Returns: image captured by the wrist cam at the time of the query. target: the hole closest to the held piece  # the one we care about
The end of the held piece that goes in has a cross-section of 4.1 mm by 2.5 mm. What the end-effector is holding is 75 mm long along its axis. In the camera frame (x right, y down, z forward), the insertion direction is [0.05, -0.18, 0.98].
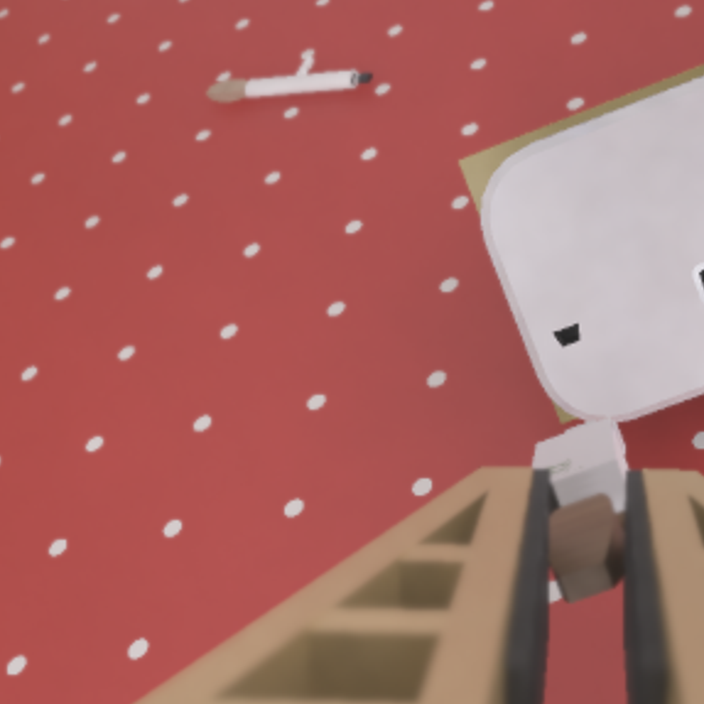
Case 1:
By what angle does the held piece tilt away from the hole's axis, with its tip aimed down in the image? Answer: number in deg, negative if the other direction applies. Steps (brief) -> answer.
Tip at (583, 433)
50 mm back along its center line: (585, 513)
If it were straight, that would be at (580, 559)
The difference has a component of 46.0 px up in the image
At about 9.83 px/mm, that's 46.0 / 9.83 = 4.7 mm
Its rear end leans asin(4.7 / 50) = 5° that way, so its tip points down in the image
Answer: 5
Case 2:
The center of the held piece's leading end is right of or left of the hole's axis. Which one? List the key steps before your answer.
Tip at (583, 433), hole at (568, 335)
Gap along the axis ≈ 45.4 mm
Pushed straight in, it lands at (584, 366)
Its miss has a component of 16.9 px right
Scale that way ≈ 5.93 px/mm
Offset = 16.9 / 5.93 = 2.8 mm
Answer: right
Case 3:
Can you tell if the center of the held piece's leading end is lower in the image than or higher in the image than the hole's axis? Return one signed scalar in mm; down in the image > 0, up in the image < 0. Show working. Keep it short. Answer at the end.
Tip at (583, 433), hole at (568, 335)
Gap along the axis ≈ 45.4 mm
Pushed straight in, it lands at (584, 366)
Its miss has a component of 30.8 px down in the image
Scale that way ≈ 5.82 px/mm
Offset = 30.8 / 5.82 = 5.3 mm
Answer: 5.3
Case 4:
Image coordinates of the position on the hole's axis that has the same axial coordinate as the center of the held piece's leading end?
(562, 394)
